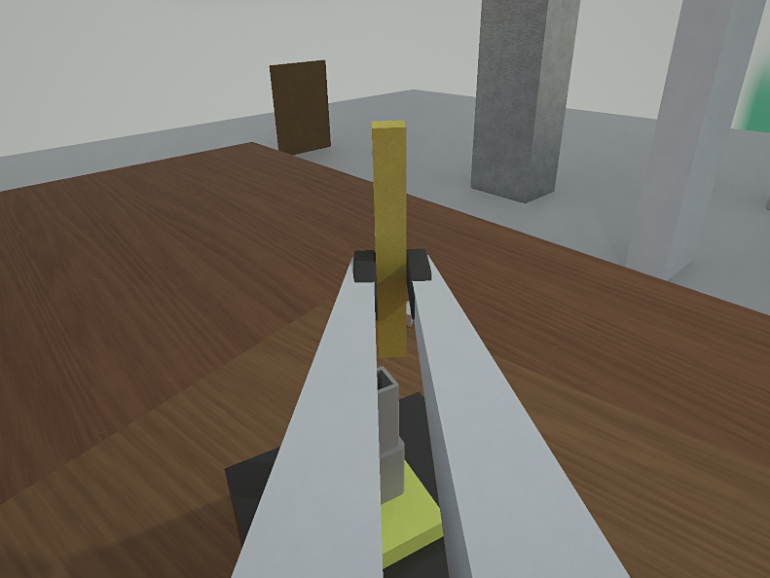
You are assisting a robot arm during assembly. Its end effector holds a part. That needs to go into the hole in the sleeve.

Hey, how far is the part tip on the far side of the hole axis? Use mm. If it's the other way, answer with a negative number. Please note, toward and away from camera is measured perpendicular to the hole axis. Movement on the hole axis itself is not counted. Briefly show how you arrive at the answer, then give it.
Lower end at [391, 348], hole at [376, 380]
Gap along the axis ≈ 19.3 mm
Pushed straight in, it lands at [392, 395]
Its miss has a component of 14.6 px to the near side
Scale that way ≈ 1.99 px/mm
Offset = 14.6 / 1.99 = 7.3 mm
Final answer: -7.3
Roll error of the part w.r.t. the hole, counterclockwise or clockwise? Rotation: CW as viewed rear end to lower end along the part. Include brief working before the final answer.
Across its lower end, its midline runs from [378, 349] to [405, 348]
Matched to the hole, that would run from [380, 352] to [403, 344]
So it's rolled about 27° clockwise
Final answer: Clockwise
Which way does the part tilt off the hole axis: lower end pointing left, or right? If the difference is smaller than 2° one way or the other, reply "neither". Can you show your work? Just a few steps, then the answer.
Lower end at [391, 348]
50 mm back along its center line: [389, 202]
If it were straight, that would be at [390, 202]
The difference has a component of 0.5 px left
At about 3.6 px/mm, that's 0.5 / 3.6 = 0.1 mm
Its rear end leans asin(0.1 / 50) = 0° that way
Final answer: neither
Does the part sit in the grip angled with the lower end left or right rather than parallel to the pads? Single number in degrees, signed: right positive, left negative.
0
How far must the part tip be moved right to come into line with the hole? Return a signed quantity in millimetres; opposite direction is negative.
-5.5
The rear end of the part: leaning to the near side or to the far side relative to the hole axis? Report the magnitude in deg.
0°
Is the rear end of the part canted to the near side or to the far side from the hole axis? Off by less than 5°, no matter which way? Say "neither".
neither
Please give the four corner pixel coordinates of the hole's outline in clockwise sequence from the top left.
[359, 377], [381, 369], [393, 384], [370, 392]
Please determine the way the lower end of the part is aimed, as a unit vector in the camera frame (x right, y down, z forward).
[0.04, 0.90, 0.43]
